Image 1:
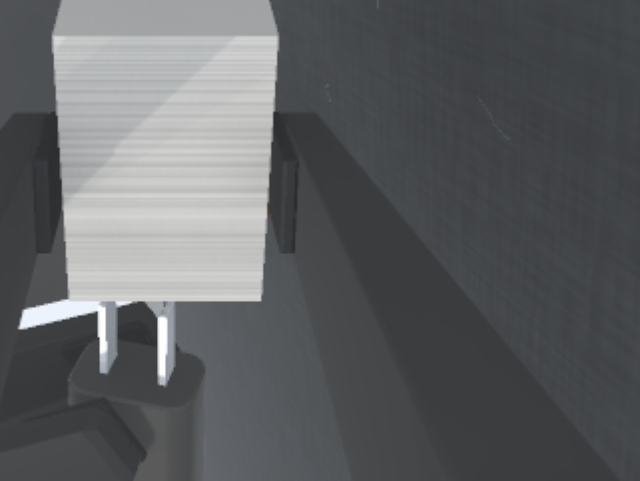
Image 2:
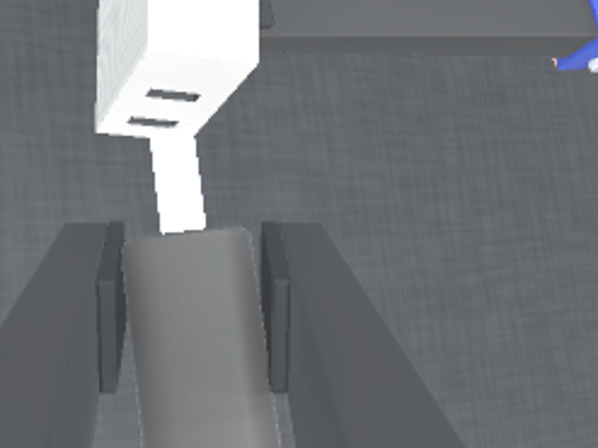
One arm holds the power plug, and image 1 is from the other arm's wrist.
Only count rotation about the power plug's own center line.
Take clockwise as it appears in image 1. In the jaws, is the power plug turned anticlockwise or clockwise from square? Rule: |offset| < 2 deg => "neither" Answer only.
neither
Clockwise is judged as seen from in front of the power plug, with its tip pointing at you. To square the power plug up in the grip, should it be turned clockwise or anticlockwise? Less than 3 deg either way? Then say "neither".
neither
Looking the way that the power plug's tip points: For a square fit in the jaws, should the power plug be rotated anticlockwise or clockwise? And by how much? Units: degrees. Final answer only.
Anticlockwise, 0.1 deg
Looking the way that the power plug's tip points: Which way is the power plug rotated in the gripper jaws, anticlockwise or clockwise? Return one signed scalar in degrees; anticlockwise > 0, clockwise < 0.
-0.1
